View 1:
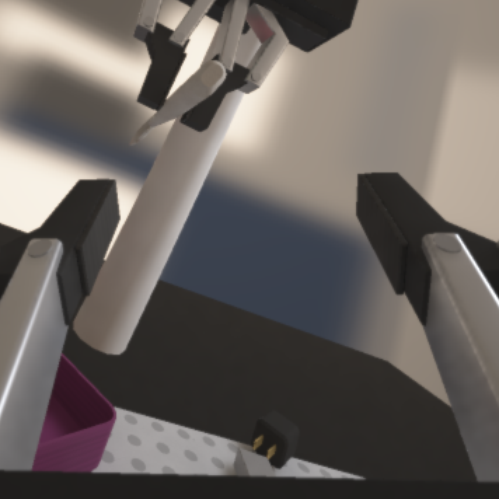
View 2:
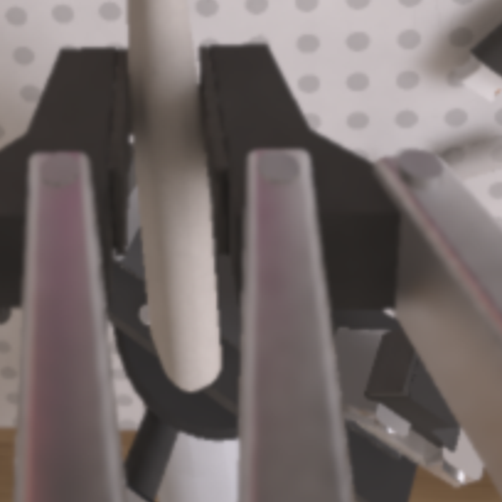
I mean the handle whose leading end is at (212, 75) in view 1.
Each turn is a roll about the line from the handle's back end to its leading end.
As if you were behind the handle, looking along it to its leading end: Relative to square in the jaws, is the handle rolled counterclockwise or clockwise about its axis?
counterclockwise

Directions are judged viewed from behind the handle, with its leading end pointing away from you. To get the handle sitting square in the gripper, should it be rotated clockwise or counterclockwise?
clockwise
